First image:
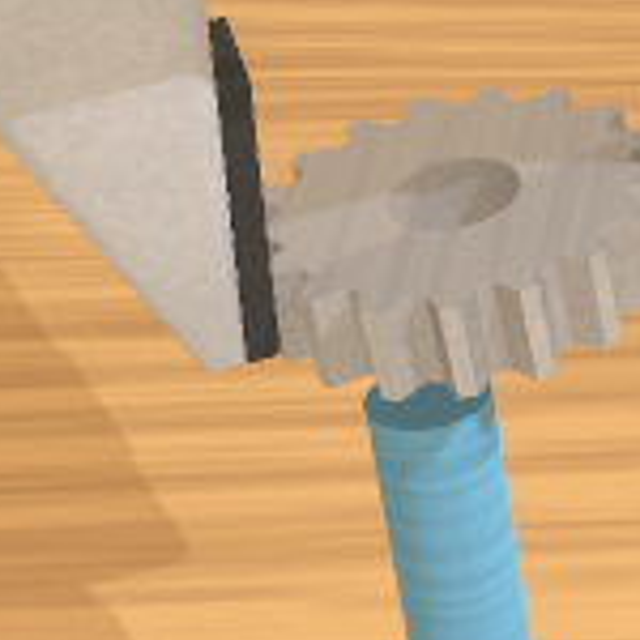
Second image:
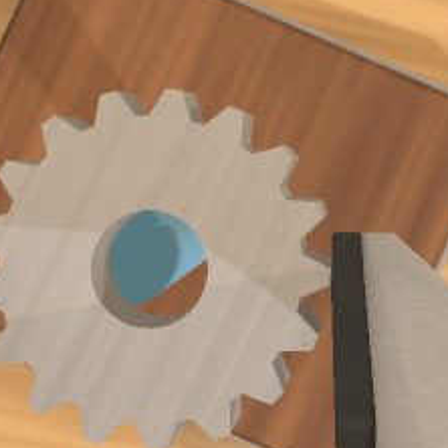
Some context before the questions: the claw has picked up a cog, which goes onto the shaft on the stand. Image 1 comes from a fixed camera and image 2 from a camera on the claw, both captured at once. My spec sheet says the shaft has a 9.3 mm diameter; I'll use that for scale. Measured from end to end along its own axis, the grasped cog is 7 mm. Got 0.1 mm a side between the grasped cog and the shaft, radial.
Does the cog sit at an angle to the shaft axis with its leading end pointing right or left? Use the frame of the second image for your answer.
Right
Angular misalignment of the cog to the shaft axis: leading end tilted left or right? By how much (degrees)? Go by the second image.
Right, 3°
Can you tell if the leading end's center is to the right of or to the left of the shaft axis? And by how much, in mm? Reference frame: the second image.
Right, 4.5 mm
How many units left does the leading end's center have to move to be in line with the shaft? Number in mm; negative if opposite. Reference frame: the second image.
4.5
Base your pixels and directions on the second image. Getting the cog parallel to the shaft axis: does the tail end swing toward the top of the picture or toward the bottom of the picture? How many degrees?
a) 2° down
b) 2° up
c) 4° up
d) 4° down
b
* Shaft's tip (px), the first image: x=427, y=395
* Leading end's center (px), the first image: x=472, y=279
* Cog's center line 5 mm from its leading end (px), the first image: x=458, y=219
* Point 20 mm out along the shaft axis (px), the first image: x=385, y=146
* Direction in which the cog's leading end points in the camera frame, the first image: [0.18, 0.80, 0.57]
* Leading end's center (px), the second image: x=165, y=261
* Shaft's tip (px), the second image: x=126, y=255
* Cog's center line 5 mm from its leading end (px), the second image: x=154, y=266
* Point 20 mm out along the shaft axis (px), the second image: x=87, y=271
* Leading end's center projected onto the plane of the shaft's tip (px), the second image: x=175, y=255
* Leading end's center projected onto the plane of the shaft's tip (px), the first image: x=487, y=378
